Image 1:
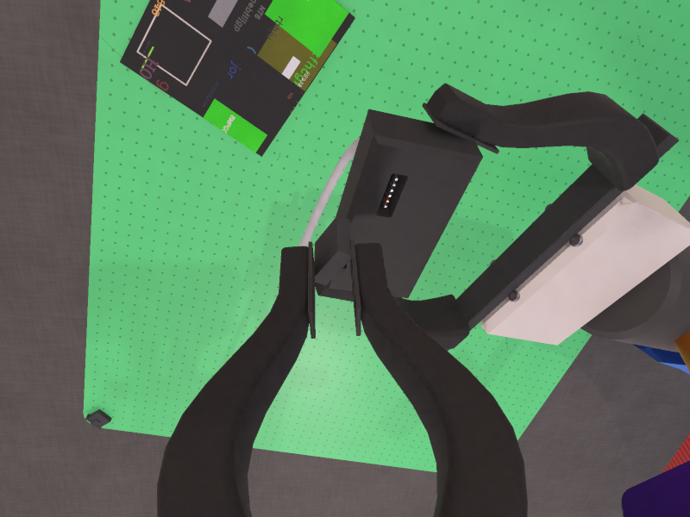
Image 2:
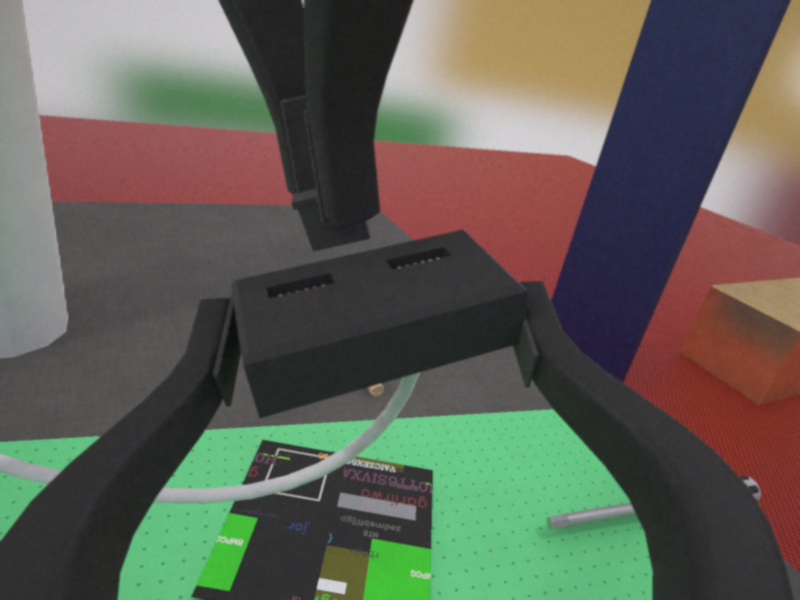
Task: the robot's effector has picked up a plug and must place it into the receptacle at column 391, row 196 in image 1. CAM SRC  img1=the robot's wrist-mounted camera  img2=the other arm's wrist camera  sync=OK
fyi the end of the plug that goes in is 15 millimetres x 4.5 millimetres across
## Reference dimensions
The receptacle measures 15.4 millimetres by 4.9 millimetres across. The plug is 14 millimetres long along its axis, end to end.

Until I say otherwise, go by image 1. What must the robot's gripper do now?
Swing the plug's tail end 4° right and 8° to the near side, pivoting on its leading end. Turn it 15° counterclockwise, as seen from its tail end. Shift the plug 18.8 mm right and 9.2 mm to the near side. Then guide it straight in.
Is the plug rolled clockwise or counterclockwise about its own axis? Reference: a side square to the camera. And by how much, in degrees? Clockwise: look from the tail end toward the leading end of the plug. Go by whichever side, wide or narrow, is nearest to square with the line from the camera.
clockwise, 28°
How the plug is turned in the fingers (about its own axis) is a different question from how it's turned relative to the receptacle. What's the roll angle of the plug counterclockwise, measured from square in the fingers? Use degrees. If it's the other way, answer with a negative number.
-30
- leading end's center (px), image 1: (332, 231)
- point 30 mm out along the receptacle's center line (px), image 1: (407, 270)
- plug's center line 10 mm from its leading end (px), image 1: (331, 257)
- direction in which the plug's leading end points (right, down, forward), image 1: [-0.01, -0.80, 0.61]
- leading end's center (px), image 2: (341, 241)
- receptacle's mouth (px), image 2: (418, 257)
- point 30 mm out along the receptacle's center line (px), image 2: (412, 132)
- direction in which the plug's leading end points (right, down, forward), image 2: [0.21, 0.78, 0.58]
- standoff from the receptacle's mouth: 1.3 mm
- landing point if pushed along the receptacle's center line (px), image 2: (342, 245)
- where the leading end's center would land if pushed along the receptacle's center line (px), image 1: (331, 228)
